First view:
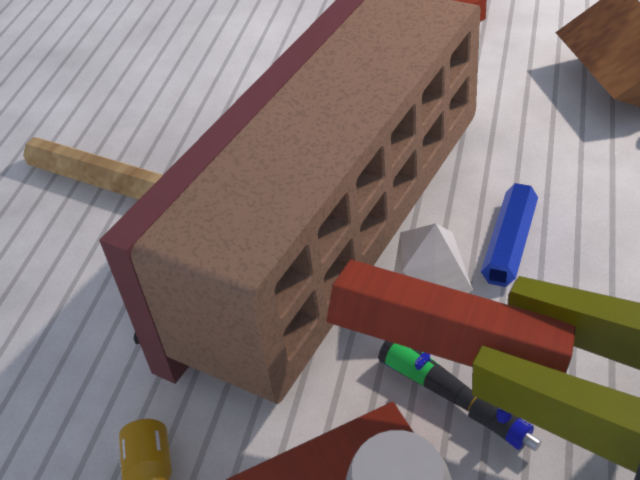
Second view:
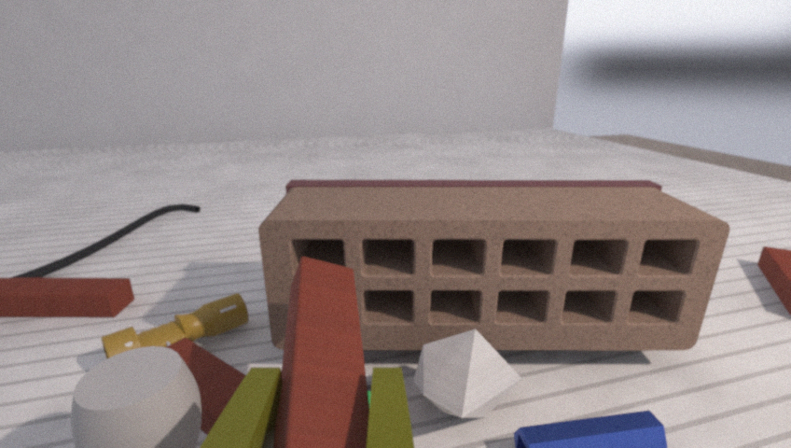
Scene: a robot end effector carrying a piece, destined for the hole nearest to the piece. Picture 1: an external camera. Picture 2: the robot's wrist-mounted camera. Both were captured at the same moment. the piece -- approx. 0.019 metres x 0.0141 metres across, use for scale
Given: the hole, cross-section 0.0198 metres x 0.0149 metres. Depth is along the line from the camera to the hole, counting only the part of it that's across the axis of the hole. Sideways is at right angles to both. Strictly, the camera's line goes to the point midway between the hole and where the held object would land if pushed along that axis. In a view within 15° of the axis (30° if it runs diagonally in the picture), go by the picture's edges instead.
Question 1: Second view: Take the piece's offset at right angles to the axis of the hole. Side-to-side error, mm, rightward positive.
3.9 mm
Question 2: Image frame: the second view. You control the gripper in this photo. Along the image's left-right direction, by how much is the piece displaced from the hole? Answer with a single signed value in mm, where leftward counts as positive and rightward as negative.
-3.9 mm
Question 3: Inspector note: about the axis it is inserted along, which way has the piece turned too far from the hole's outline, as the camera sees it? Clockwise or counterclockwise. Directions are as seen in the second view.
clockwise
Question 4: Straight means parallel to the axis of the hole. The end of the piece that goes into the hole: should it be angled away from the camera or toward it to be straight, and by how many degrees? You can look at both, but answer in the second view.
Away from the camera, 3.2°
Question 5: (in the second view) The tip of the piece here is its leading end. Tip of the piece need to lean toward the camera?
No
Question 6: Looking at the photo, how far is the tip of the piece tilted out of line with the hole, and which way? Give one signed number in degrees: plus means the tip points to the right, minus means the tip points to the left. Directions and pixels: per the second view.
-10.8°
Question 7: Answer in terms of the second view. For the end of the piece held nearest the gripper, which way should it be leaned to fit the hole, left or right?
left
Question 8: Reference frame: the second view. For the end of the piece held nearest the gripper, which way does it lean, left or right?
right
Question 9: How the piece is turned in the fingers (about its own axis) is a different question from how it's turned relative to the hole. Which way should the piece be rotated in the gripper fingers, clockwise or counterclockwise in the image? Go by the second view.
Counterclockwise
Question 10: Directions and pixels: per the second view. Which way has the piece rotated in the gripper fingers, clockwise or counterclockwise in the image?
Clockwise
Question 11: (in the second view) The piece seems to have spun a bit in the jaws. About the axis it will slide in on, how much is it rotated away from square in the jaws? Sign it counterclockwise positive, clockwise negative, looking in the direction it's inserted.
-21.8°
